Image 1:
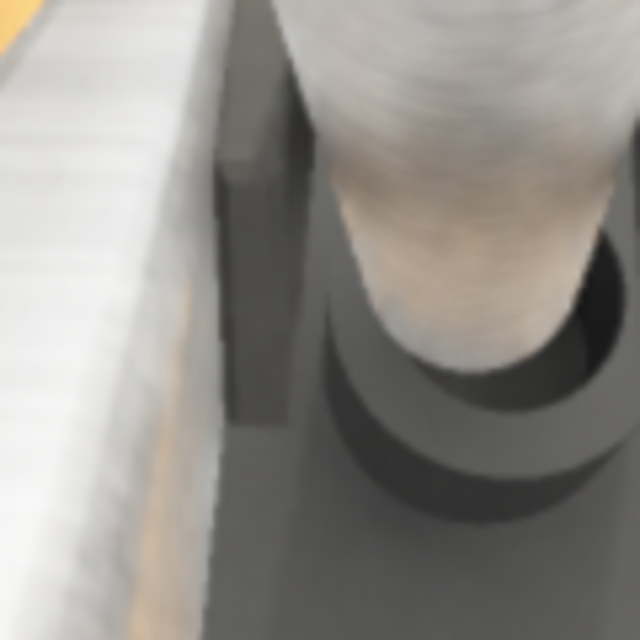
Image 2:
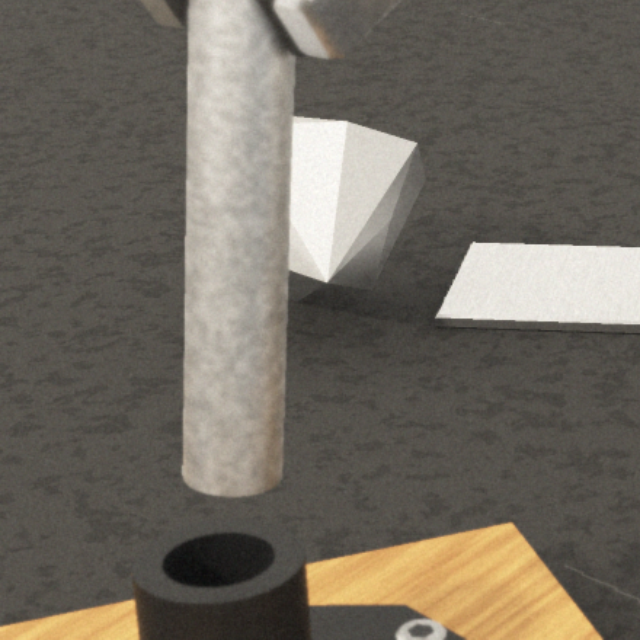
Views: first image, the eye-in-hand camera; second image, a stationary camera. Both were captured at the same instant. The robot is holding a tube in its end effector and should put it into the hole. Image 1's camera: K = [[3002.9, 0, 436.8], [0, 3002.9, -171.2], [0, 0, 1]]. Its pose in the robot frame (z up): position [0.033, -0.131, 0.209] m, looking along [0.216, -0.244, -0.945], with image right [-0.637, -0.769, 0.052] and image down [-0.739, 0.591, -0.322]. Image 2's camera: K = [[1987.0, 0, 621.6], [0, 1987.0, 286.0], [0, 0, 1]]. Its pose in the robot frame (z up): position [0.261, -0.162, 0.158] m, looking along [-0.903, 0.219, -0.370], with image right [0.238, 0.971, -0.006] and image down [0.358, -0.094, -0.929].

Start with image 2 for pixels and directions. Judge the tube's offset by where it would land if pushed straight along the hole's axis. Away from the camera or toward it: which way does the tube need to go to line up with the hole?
away
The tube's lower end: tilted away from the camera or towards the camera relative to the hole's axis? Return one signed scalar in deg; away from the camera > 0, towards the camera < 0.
-1
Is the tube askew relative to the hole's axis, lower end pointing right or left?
left
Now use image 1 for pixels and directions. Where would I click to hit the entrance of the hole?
(509, 294)
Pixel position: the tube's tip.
(471, 261)
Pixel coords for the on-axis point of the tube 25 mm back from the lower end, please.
(472, 201)
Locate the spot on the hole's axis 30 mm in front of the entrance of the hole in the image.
(557, 183)
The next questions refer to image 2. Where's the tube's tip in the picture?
(232, 475)
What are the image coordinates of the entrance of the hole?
(218, 559)
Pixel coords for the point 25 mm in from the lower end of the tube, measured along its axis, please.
(237, 273)
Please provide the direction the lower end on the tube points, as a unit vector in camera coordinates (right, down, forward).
[-0.08, 0.94, 0.33]
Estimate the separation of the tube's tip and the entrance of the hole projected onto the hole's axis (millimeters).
11.7
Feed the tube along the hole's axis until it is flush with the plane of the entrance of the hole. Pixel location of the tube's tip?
(240, 563)
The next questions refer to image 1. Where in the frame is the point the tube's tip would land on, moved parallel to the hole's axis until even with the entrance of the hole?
(458, 299)
